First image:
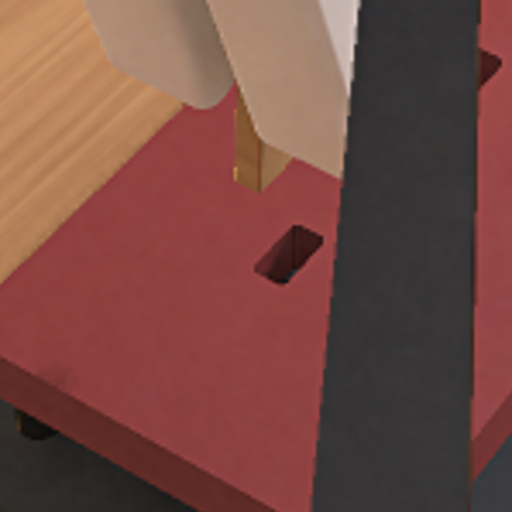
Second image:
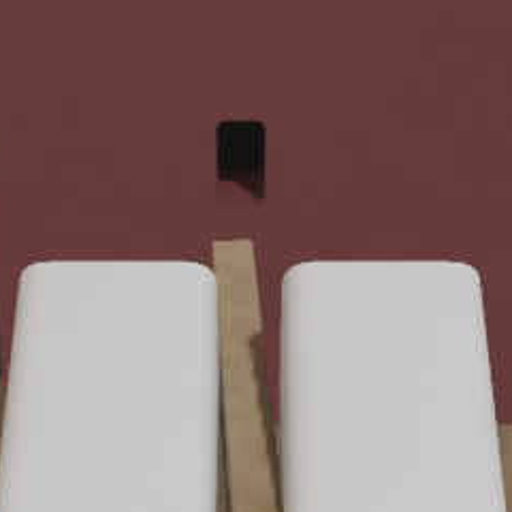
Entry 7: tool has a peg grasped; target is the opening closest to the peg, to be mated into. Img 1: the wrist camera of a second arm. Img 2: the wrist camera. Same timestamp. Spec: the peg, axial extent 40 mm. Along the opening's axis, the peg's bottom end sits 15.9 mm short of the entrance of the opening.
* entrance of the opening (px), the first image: (289, 254)
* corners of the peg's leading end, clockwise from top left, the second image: (211, 241), (252, 240), (252, 317), (212, 318)
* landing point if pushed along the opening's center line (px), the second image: (233, 192)
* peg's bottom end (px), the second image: (232, 279)
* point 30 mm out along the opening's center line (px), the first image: (286, 54)
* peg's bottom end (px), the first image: (266, 165)
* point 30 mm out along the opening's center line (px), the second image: (239, 339)
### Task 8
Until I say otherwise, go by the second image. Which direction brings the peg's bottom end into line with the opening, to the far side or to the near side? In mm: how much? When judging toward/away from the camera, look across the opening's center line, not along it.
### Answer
near side, 2.8 mm
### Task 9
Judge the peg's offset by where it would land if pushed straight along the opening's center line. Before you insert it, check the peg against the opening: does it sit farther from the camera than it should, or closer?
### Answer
Farther
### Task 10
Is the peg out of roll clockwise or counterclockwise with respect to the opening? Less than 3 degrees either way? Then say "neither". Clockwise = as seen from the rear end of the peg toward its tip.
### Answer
neither
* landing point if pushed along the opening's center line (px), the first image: (268, 268)
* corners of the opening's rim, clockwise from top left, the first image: (294, 222), (327, 238), (283, 287), (250, 270)
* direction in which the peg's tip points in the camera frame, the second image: [-0.05, -0.57, 0.82]
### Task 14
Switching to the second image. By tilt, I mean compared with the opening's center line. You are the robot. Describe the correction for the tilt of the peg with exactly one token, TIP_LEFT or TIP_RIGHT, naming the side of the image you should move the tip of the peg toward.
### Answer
TIP_RIGHT
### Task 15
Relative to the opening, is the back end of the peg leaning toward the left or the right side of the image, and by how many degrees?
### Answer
Toward the right side, 3 degrees
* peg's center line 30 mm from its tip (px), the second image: (252, 496)
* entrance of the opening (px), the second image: (240, 164)
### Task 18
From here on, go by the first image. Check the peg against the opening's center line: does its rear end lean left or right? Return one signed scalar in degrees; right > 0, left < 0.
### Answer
2
